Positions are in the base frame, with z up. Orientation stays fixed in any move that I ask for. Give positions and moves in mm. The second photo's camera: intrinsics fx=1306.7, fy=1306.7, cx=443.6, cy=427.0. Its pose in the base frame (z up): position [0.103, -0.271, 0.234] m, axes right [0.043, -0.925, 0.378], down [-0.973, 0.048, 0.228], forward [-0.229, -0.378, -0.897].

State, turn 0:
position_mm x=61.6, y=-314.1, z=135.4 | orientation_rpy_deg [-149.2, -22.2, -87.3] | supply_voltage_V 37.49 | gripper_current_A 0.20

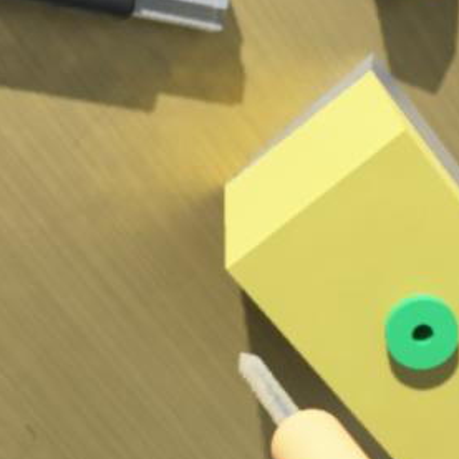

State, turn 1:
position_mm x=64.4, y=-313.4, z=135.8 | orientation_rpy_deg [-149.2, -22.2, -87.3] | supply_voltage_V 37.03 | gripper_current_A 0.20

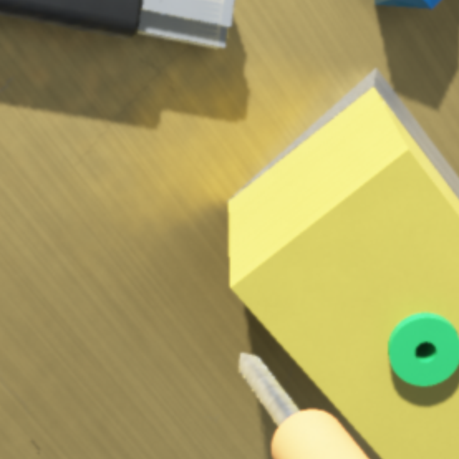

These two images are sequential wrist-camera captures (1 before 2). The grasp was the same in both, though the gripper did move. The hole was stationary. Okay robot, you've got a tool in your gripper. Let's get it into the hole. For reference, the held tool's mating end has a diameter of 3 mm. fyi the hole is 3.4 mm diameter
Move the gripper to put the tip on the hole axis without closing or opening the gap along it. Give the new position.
x=55.4, y=-341.1, z=140.3
